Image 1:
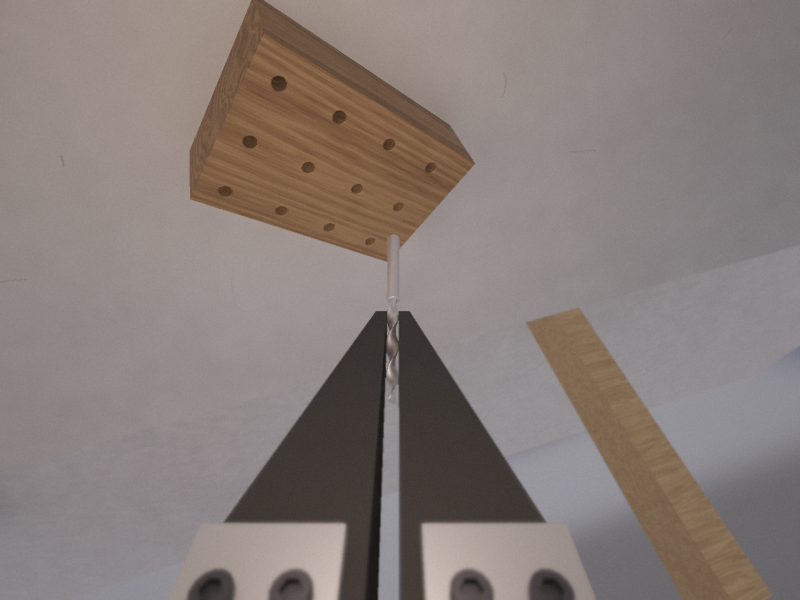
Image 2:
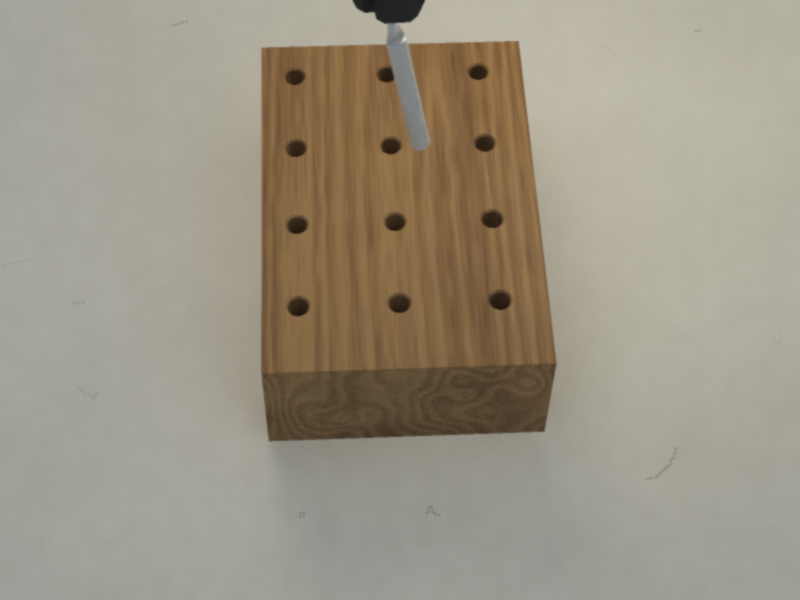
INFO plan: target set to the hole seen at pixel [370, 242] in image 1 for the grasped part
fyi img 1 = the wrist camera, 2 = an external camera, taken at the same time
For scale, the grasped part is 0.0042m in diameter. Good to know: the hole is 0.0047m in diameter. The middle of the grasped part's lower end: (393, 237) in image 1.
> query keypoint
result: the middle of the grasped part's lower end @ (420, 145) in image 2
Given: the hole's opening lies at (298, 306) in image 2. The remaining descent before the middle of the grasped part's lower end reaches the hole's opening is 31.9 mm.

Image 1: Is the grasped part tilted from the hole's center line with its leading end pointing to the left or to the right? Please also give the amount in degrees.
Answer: 16° right

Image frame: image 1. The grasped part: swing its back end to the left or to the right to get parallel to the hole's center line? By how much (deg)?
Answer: 16° right

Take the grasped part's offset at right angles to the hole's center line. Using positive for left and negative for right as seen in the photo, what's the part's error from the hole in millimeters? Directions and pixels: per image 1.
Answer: -10 mm

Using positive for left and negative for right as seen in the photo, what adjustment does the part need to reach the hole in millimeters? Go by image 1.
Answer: +10 mm

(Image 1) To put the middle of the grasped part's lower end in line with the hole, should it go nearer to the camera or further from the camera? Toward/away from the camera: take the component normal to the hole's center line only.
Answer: further

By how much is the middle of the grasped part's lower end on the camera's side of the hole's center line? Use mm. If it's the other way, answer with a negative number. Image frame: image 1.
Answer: 32
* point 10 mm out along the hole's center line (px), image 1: (375, 257)
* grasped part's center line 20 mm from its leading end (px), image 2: (403, 70)
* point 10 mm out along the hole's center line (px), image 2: (296, 280)
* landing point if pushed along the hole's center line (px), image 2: (417, 234)
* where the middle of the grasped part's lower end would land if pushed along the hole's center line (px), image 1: (371, 183)

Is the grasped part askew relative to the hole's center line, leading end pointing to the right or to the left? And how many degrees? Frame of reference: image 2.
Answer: 11° right

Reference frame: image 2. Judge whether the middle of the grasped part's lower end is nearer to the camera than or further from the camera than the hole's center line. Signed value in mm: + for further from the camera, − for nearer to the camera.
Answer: 19
